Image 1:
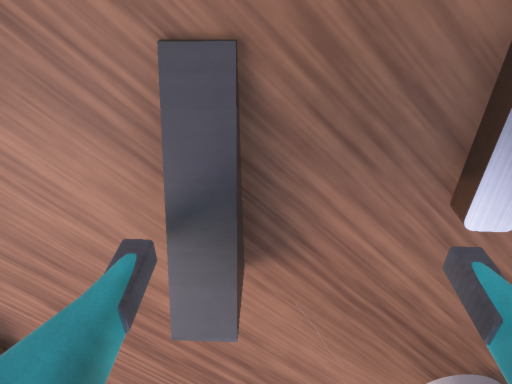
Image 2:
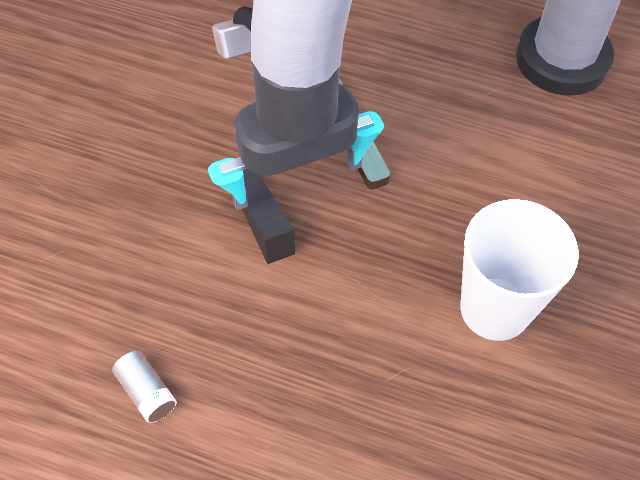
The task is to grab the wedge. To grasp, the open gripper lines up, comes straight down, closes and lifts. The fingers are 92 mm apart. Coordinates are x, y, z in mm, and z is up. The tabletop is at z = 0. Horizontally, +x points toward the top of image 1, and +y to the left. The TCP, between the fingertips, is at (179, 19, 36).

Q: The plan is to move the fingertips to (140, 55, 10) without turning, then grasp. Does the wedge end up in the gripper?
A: Yes

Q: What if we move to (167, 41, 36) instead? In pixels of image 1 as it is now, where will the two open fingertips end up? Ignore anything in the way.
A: (97, 273) and (368, 281)

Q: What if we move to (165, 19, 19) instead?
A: (173, 246) and (415, 252)
